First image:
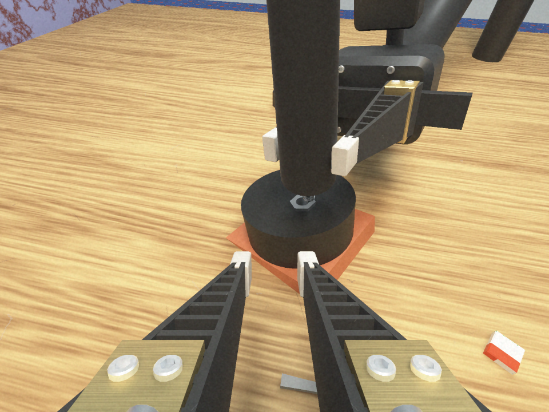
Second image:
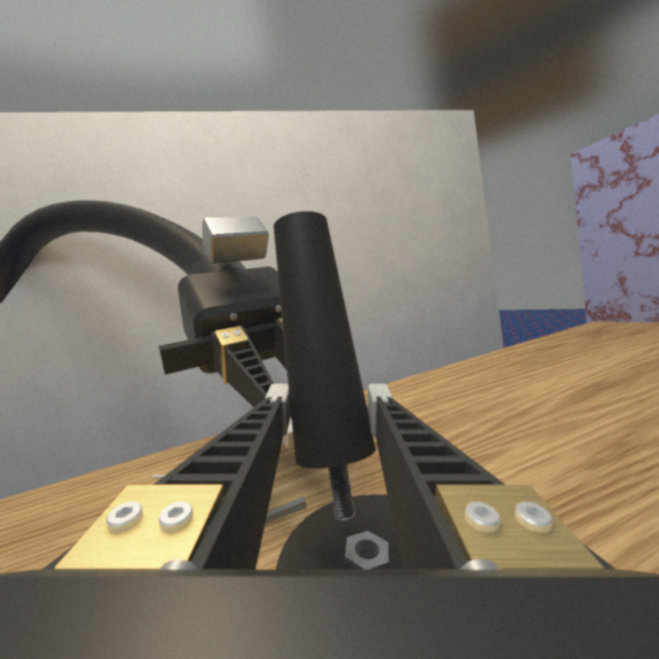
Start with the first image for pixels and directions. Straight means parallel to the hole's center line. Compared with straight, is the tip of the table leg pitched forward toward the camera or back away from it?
The tip is pitched back away from the camera.
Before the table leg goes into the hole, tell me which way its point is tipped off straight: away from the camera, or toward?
Away
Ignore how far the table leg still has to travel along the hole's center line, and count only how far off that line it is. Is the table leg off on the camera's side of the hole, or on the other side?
the camera's side
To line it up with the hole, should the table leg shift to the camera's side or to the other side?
the other side
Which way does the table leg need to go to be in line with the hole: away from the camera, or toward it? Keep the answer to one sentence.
It needs to go away from the camera.
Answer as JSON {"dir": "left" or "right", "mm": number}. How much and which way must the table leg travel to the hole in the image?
{"dir": "left", "mm": 4.3}
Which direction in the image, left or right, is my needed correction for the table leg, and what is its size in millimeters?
Left, 4.3 mm
